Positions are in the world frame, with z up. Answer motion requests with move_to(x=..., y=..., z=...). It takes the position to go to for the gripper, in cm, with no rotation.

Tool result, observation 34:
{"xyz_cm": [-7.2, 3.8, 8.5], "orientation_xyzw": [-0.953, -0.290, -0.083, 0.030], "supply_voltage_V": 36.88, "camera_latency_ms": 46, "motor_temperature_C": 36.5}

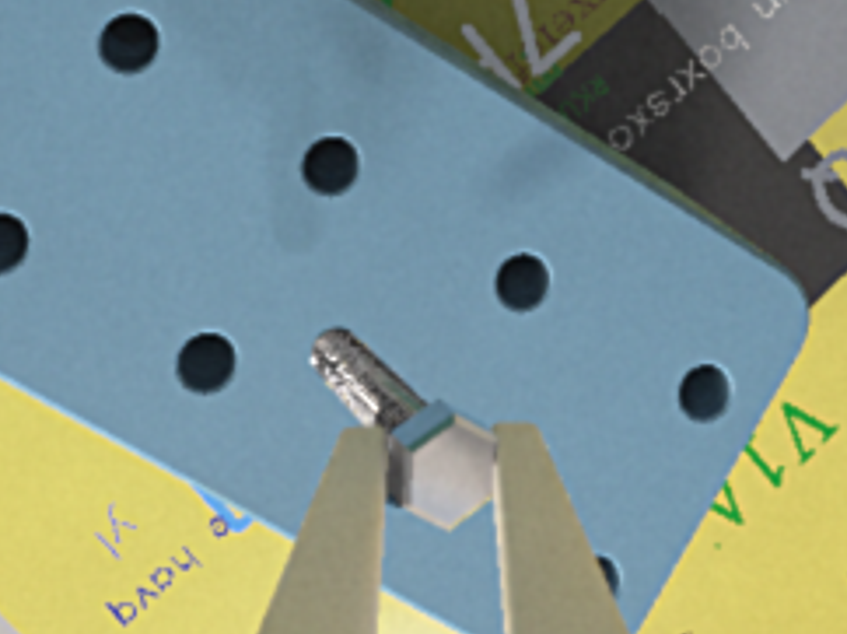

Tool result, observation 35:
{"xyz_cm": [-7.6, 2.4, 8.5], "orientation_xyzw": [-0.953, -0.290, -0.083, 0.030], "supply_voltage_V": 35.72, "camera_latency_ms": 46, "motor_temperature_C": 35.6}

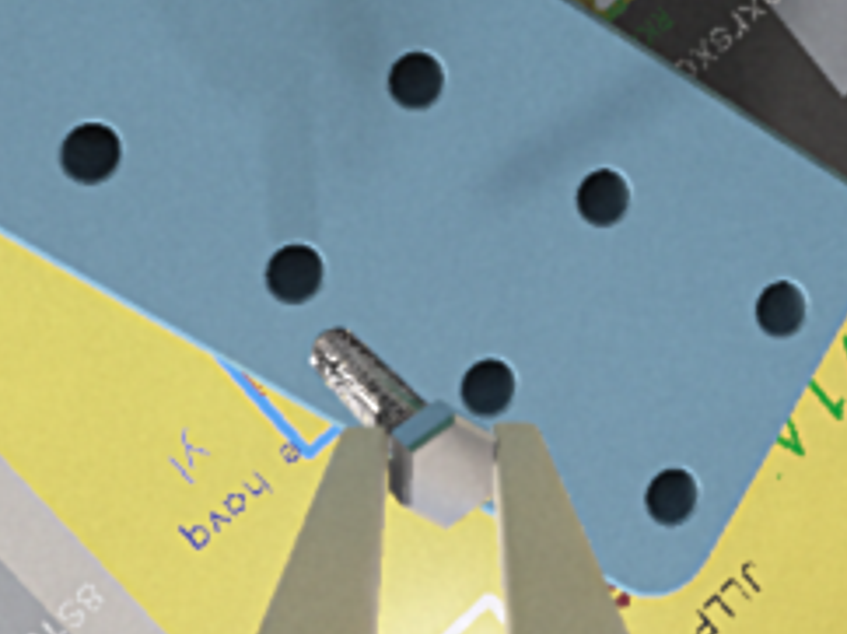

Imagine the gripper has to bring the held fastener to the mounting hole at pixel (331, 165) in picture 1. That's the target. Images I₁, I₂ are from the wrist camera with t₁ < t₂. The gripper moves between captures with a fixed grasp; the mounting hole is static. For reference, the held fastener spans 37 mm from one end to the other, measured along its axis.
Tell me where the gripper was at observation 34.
[-7.2, 3.8, 8.5]
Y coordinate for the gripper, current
2.4
